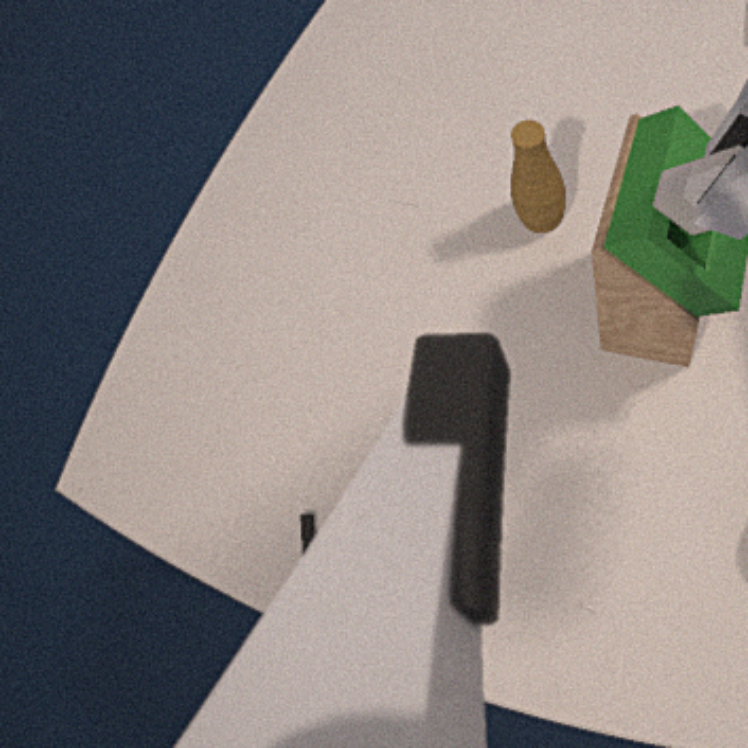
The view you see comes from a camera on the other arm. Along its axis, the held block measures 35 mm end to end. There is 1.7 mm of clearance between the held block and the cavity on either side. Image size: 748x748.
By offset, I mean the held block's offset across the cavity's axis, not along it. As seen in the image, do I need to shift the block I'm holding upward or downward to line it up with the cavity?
downward
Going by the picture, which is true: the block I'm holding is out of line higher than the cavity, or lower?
higher
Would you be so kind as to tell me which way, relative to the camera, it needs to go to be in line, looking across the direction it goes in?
Away from the camera
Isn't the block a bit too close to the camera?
Yes
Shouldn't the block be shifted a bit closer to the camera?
No
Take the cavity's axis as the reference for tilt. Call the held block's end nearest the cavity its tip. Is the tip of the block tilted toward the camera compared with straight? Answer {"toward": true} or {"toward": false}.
{"toward": false}
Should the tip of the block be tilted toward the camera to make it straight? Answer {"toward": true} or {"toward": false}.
{"toward": true}
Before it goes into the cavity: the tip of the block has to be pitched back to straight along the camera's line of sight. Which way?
Toward the lens
